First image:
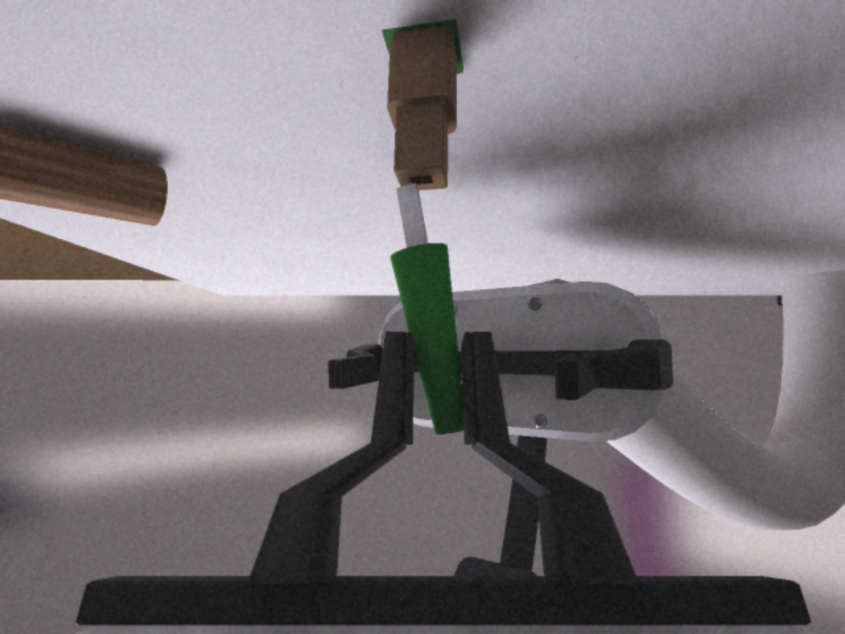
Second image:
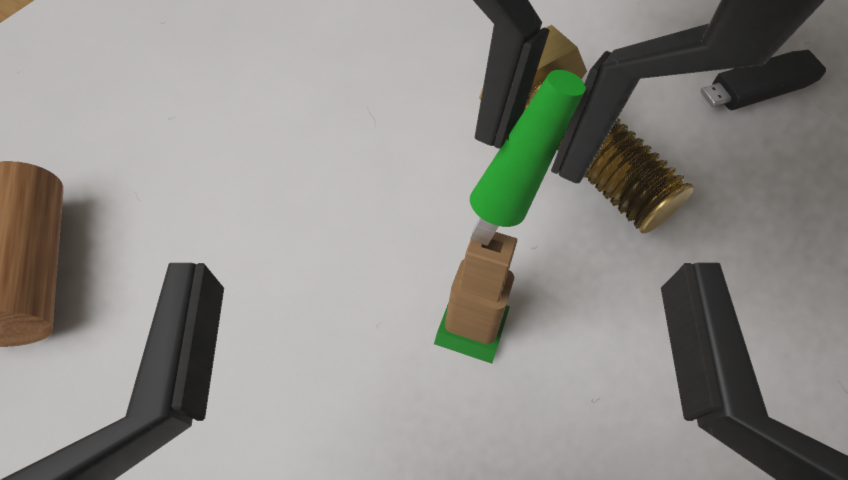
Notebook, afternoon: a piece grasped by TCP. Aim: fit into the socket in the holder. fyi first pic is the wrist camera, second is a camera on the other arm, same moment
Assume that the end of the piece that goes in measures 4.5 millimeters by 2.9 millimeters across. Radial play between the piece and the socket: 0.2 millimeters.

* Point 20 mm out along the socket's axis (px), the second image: [506, 187]
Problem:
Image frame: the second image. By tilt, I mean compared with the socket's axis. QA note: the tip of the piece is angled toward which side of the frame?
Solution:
Left
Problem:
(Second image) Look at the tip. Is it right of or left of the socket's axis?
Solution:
Left
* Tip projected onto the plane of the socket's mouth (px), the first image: [407, 182]
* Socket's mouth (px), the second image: [492, 244]
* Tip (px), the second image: [479, 237]
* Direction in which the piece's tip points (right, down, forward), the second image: [-0.18, 0.46, 0.87]
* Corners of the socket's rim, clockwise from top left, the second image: [484, 236], [503, 242], [500, 253], [480, 246]
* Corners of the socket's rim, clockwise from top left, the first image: [409, 177], [431, 175], [433, 183], [412, 185]
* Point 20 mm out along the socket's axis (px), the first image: [419, 264]
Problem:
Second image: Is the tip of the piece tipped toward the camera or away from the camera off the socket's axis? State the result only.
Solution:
Away
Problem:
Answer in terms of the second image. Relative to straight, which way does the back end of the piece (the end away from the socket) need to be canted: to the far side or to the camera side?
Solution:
Far side
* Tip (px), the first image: [407, 188]
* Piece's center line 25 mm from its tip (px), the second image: [511, 180]
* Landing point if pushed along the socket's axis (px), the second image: [479, 241]
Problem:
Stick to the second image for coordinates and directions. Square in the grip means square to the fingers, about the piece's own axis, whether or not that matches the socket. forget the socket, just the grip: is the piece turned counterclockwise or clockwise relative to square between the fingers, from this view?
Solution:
counterclockwise
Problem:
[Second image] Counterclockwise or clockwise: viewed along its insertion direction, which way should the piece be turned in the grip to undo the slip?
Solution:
It should be turned clockwise in the grip.
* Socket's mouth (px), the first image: [421, 180]
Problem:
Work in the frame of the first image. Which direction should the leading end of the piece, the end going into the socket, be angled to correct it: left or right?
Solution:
right
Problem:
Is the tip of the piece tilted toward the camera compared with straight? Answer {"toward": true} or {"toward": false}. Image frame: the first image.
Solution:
{"toward": true}
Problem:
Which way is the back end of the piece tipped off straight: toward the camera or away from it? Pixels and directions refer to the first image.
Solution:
The back end is tipped away from the camera.
